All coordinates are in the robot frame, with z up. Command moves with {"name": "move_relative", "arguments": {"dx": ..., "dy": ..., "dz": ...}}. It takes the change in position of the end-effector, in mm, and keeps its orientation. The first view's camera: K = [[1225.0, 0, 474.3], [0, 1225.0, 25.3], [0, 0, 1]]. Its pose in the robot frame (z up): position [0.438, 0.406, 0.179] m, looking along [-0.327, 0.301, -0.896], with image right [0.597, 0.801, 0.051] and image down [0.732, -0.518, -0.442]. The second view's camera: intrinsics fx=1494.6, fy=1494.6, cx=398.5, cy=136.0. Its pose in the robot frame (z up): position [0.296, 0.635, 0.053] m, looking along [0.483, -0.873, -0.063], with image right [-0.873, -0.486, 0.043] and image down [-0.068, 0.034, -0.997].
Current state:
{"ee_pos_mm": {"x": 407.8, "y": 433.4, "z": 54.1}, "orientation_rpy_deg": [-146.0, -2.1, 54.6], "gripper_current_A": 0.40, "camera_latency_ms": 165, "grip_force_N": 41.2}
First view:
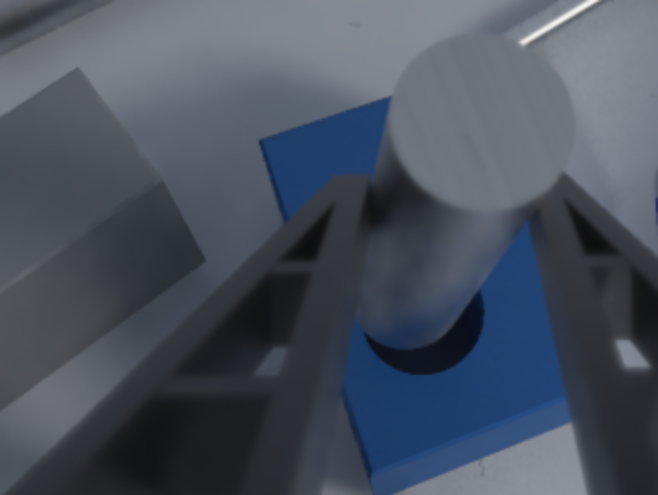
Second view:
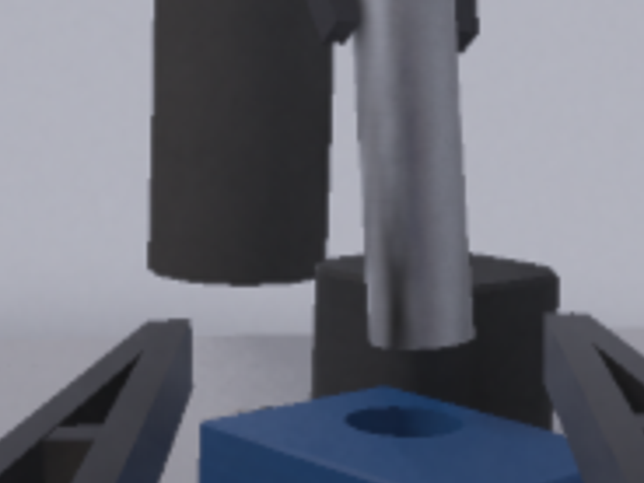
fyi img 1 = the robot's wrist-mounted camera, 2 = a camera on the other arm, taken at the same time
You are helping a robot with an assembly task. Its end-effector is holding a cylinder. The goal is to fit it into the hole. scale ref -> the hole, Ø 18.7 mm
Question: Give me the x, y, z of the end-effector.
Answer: {"x": 407.8, "y": 433.4, "z": 54.1}
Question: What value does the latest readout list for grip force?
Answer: 41.2 N
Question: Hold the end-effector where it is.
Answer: {"name": "move_relative", "arguments": {"dx": 0.0, "dy": 0.0, "dz": 0.0}}
